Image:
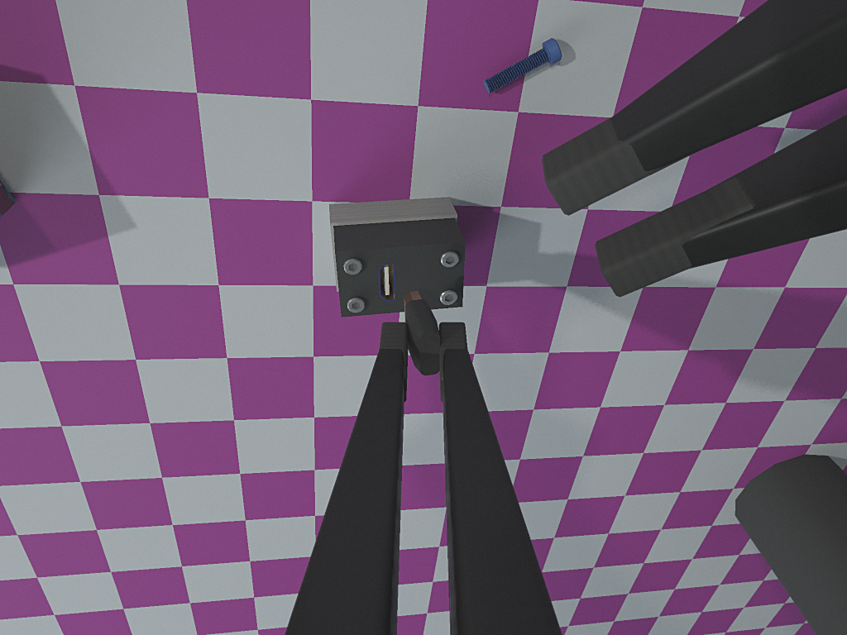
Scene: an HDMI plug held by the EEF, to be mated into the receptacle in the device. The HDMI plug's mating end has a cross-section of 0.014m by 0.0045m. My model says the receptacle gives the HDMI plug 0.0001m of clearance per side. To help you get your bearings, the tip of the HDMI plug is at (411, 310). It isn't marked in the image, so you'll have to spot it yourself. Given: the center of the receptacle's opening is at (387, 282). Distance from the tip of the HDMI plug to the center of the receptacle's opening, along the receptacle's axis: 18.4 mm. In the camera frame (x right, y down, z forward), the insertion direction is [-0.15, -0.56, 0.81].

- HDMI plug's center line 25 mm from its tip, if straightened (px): (422, 359)
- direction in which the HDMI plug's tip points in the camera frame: [-0.21, -0.45, 0.87]
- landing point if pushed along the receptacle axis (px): (404, 281)
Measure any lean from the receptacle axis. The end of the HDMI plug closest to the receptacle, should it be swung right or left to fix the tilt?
It should be swung right.
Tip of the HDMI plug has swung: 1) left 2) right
1
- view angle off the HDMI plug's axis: 29.0°
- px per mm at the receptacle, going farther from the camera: 2.5
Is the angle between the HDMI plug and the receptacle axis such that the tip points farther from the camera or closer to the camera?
farther
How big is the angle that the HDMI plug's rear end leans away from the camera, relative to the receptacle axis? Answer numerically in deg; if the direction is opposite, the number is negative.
-6.2
